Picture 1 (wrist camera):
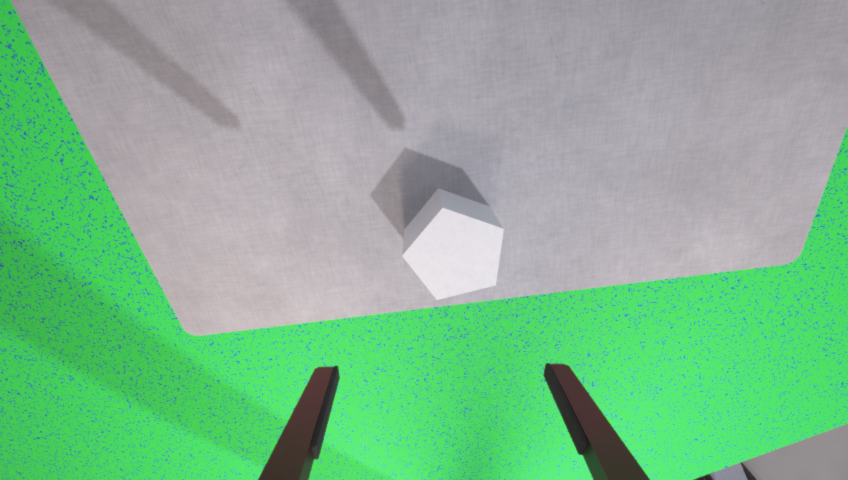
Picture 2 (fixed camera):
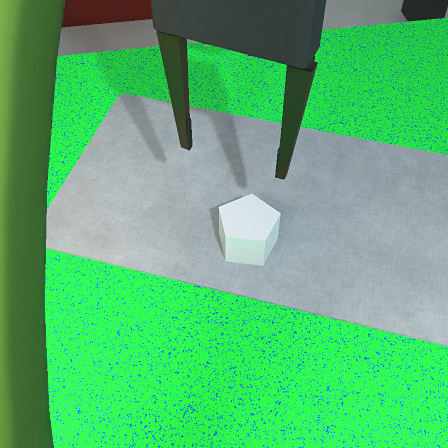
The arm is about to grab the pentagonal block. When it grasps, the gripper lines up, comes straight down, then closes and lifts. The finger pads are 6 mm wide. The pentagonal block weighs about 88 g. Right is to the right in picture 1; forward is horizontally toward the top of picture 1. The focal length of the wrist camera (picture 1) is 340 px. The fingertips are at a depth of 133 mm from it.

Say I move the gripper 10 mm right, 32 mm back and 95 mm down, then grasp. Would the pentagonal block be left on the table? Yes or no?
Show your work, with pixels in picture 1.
Open fingertips: (387, 300) and (503, 299)
Their height above the table: 24 mm
Way in: clear.
Between the pads: nothing. They close 8 mm to the side of it.
Answer: Yes
